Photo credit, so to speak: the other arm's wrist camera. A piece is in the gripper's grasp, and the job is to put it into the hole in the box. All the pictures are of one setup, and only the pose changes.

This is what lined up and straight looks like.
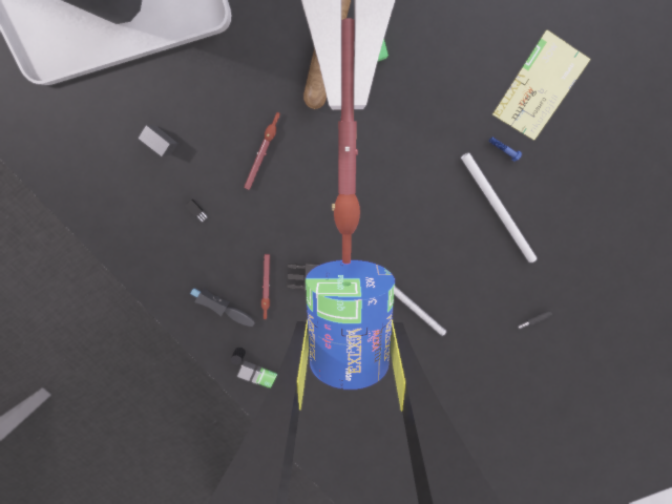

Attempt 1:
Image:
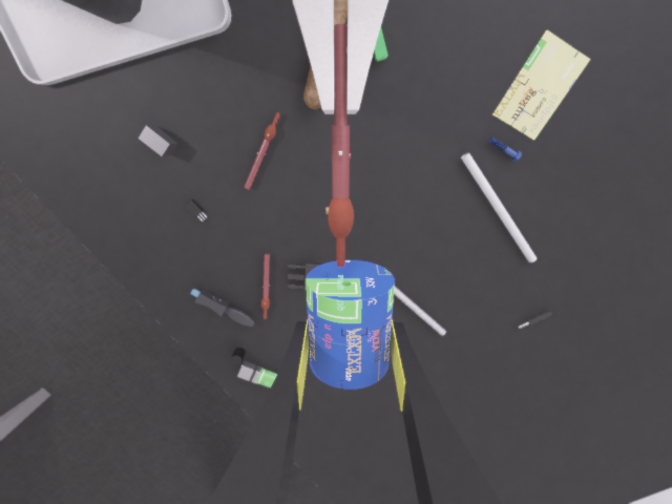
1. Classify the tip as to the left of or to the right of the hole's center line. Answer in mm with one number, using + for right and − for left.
-2.5

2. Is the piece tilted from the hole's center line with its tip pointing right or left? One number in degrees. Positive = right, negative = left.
0.0
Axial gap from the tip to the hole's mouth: 9.0 mm

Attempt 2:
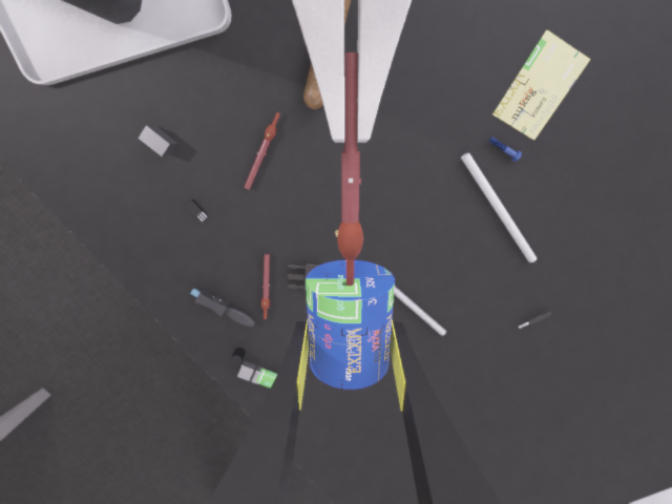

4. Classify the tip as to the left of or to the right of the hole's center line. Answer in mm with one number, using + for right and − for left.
1.5

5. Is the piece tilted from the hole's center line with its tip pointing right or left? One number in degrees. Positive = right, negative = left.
0.2
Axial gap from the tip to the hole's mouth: 0.3 mm

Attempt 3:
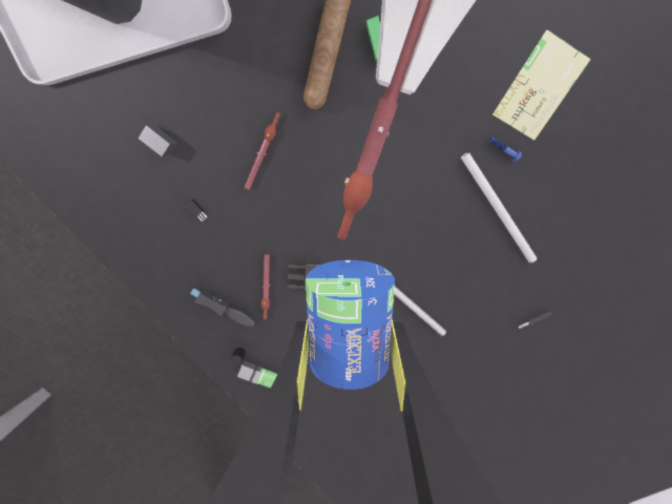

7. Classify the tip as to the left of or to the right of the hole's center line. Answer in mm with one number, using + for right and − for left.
-2.2

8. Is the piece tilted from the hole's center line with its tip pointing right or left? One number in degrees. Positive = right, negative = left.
-17.3
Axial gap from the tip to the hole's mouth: 20.2 mm

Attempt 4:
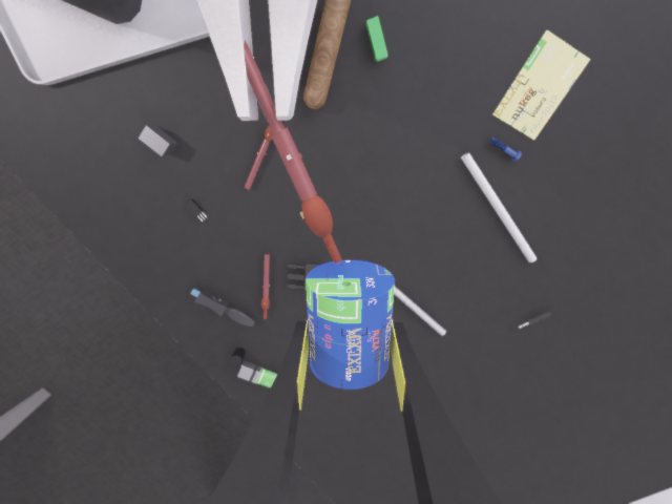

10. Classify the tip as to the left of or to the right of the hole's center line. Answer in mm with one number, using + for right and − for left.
-3.7

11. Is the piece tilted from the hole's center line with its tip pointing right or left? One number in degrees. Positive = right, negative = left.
22.0
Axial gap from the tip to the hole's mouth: 11.4 mm

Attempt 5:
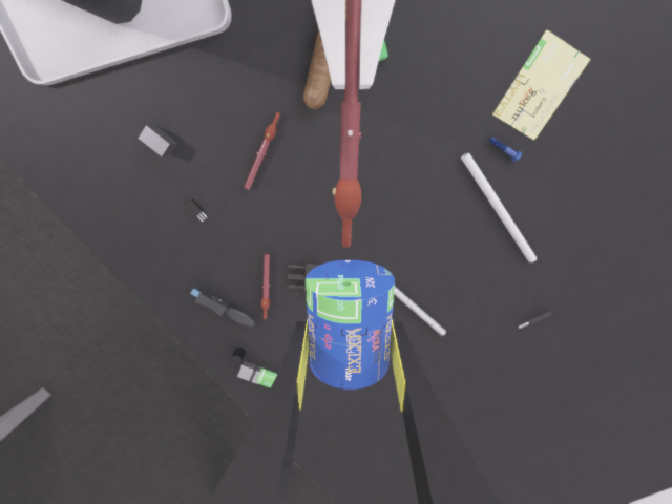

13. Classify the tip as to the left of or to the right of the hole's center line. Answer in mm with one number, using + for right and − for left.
-0.1

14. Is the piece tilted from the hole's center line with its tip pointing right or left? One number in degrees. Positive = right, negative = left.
-1.4
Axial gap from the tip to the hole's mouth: 17.3 mm

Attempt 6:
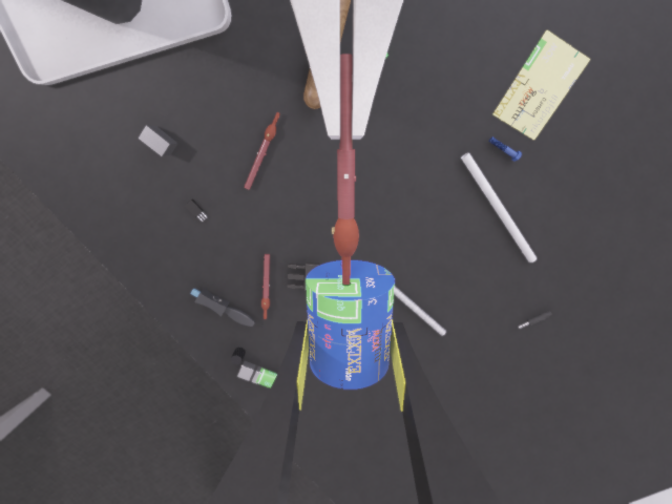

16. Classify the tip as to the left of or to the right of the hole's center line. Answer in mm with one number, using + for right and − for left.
-0.1

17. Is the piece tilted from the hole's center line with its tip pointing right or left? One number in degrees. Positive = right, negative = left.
0.3
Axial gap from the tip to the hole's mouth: 0.4 mm

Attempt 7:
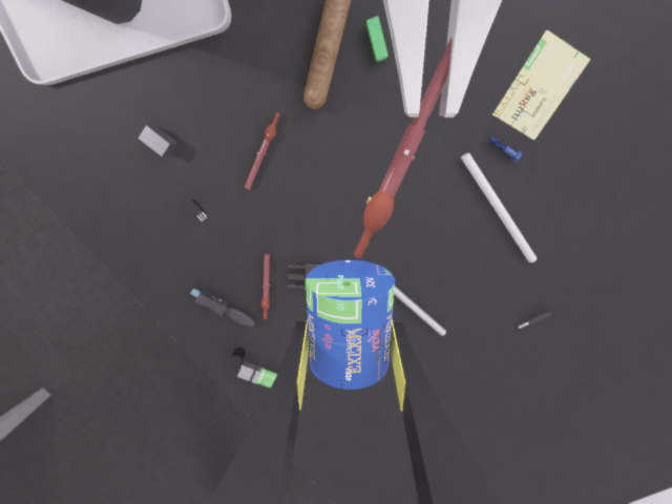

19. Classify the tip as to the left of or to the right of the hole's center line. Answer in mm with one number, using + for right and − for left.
4.7

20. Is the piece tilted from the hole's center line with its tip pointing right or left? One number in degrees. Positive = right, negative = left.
-22.0
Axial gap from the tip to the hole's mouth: 12.4 mm
